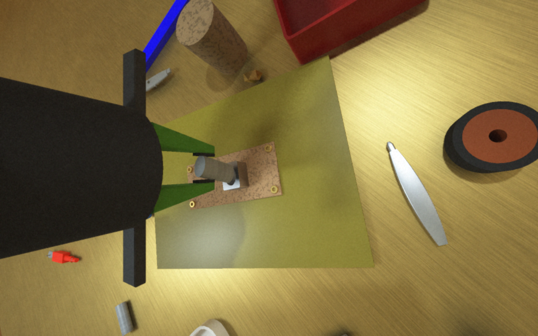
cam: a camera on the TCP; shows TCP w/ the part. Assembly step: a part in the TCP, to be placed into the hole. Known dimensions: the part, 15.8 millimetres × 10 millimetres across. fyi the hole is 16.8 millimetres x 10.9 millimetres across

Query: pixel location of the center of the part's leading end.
[228, 173]
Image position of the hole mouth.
[230, 175]
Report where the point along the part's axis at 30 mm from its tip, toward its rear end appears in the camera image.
[202, 166]
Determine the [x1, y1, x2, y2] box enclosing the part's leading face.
[224, 164, 233, 182]
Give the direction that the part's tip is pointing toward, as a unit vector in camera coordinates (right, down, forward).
[0.46, 0.19, 0.87]
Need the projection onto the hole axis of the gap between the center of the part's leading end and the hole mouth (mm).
5.5 mm
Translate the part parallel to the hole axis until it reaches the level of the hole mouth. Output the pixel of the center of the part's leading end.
[232, 174]
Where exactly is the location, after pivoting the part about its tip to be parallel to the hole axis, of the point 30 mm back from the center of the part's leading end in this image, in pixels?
[203, 170]
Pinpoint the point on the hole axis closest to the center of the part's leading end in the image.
[226, 175]
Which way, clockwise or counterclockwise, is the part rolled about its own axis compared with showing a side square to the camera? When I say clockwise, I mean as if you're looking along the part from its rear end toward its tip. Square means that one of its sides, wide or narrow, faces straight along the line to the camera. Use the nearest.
Counterclockwise
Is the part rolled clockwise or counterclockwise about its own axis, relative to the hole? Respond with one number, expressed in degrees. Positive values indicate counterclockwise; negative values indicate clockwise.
-12
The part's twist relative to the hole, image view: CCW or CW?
CW
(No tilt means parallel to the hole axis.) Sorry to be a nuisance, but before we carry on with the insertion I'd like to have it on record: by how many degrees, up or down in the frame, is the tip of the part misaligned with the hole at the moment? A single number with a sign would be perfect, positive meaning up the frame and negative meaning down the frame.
-5°
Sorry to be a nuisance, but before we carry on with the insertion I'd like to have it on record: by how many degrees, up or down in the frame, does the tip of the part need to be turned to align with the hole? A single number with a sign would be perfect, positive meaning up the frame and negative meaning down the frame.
+5°
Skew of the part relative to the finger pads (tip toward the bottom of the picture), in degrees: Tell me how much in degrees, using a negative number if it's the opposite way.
11
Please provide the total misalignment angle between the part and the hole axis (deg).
6°
